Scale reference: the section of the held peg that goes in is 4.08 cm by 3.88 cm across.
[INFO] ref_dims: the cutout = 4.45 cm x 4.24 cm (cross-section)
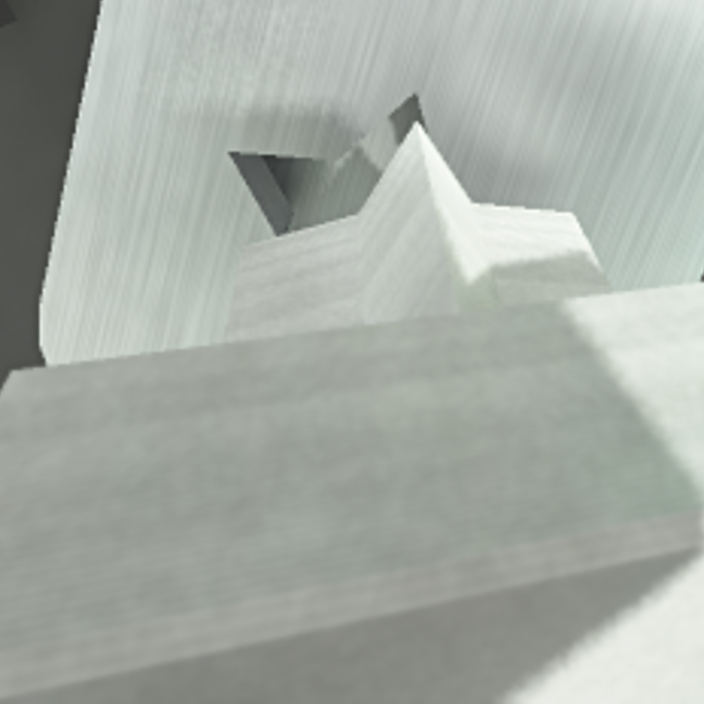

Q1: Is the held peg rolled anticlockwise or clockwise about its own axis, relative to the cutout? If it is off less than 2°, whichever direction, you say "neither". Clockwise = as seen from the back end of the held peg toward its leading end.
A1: anticlockwise

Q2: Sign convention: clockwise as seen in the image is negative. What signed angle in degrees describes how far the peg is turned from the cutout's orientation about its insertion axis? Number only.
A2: 16

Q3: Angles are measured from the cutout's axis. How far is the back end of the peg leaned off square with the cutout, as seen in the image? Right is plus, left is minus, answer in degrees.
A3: 13°

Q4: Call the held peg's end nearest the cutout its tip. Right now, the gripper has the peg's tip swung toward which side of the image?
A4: Left

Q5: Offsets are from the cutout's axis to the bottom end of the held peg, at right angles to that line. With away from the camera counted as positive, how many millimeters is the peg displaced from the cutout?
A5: -3.9 mm

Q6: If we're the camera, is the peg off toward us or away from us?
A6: toward us

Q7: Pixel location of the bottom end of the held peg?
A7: x=416, y=274

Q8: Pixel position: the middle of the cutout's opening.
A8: x=370, y=240

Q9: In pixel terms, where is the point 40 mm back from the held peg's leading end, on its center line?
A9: x=466, y=611

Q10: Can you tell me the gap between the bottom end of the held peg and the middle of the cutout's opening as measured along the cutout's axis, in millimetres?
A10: 10.8 mm

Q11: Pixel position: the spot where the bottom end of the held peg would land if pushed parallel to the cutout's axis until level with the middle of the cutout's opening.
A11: x=426, y=228
